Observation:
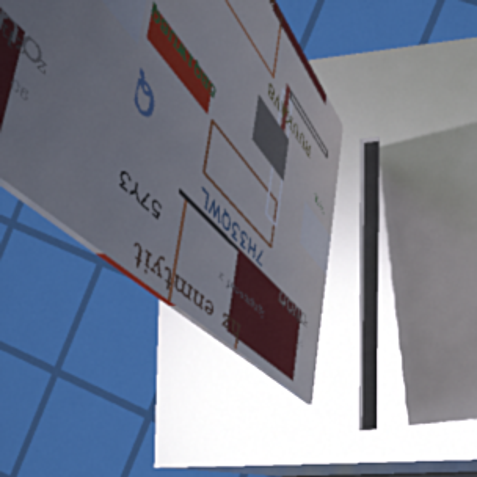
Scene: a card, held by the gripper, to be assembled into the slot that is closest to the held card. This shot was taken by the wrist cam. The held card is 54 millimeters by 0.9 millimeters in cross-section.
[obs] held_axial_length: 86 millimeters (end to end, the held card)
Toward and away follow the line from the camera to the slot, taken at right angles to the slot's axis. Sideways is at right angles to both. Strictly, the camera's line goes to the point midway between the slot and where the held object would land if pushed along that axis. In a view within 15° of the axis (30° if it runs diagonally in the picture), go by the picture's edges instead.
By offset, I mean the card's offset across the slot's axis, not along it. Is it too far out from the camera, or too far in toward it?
Too far out from the camera, 1 mm.
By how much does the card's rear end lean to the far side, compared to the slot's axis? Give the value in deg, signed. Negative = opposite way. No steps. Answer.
-2
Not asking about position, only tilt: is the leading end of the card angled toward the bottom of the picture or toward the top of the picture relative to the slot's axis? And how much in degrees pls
13 degrees down
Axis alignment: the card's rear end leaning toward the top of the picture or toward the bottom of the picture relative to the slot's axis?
up
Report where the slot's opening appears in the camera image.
(368, 282)
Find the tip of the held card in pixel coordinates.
(326, 258)
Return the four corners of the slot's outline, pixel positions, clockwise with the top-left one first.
(362, 141), (377, 139), (375, 428), (360, 428)
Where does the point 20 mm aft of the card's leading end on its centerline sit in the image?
(268, 184)
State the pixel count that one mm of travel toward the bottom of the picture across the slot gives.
5.2
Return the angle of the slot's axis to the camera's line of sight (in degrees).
35
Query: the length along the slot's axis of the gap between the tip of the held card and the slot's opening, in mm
11
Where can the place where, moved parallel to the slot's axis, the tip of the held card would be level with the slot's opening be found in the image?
(361, 280)
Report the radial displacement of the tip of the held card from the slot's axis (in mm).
2
